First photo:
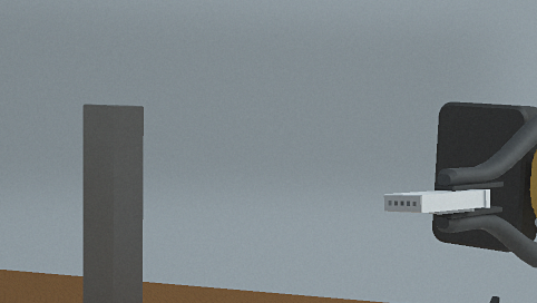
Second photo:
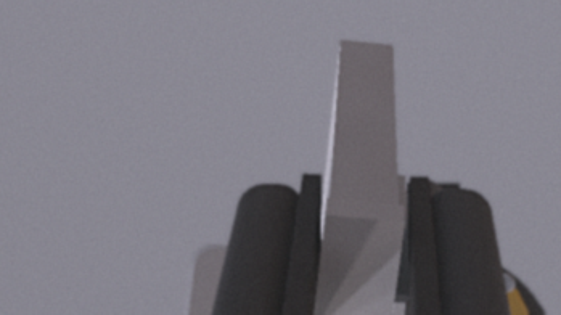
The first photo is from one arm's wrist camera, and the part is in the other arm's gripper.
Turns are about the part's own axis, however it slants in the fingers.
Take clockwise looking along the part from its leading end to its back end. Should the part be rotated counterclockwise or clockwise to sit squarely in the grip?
clockwise
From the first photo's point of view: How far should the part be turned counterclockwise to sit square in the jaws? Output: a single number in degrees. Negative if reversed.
-5
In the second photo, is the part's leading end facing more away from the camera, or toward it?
away
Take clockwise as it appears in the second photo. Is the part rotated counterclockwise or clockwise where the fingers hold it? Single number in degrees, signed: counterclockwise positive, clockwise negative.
-5
